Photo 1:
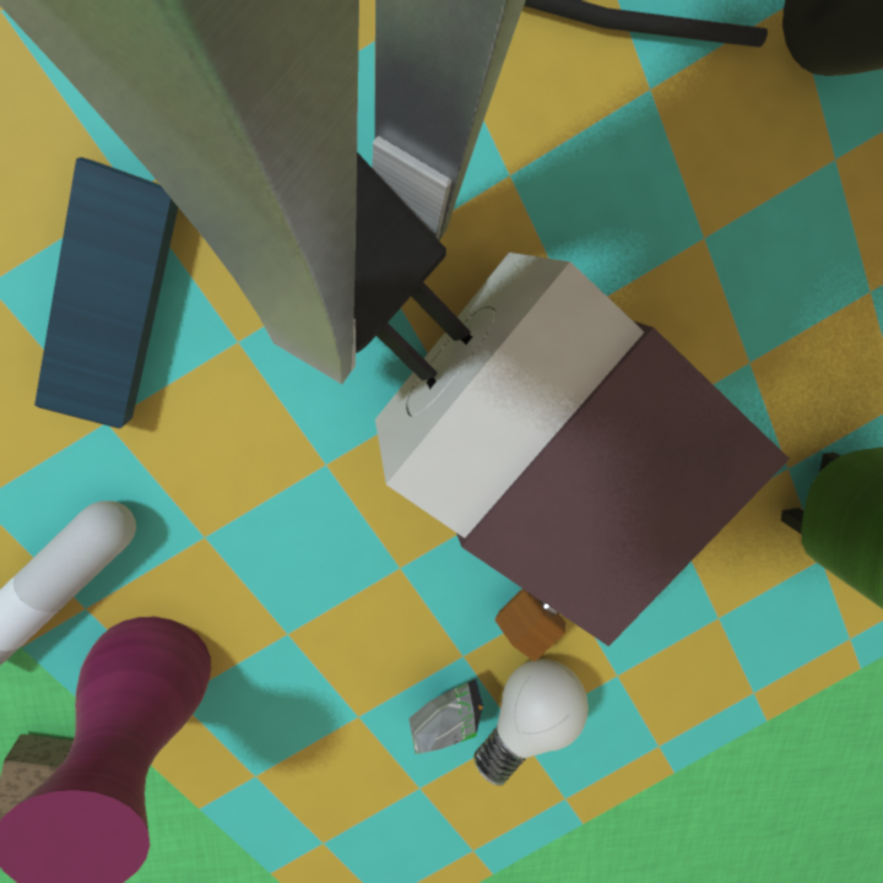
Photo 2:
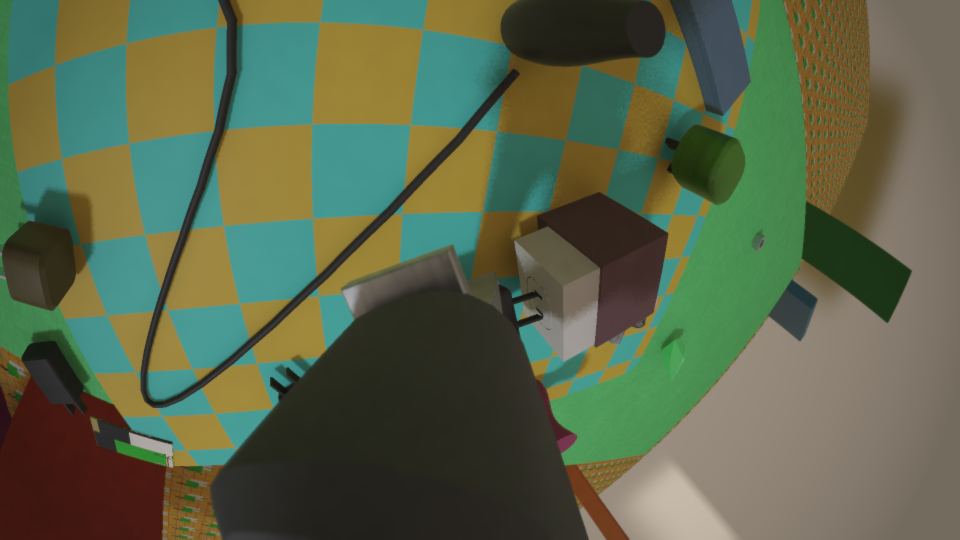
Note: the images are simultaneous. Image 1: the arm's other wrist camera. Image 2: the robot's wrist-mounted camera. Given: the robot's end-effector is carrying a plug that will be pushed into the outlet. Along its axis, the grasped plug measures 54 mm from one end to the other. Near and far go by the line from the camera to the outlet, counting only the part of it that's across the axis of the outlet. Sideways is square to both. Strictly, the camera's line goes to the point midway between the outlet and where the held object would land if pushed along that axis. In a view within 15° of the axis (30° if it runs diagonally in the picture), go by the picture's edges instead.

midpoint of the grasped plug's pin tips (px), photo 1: x=447, y=357
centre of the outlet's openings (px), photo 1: x=448, y=360
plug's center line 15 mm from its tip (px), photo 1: x=399, y=309
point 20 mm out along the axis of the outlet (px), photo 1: x=378, y=304
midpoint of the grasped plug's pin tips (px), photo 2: x=538, y=305
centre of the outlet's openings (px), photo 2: x=539, y=303
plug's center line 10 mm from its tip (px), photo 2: x=521, y=310
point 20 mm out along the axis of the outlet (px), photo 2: x=505, y=319
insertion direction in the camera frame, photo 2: [0.90, -0.38, 0.23]
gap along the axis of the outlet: 1.0 mm
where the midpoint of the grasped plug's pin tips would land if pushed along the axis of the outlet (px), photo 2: x=540, y=304
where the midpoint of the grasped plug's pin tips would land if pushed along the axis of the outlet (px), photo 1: x=450, y=359
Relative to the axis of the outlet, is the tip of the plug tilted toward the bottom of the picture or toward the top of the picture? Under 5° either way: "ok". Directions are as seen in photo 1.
down
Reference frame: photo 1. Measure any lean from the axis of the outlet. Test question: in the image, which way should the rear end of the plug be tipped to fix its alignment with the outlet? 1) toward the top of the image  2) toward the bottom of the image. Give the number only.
2
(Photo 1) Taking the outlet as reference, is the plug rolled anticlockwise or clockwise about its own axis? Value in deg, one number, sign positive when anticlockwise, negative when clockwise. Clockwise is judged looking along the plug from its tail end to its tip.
26
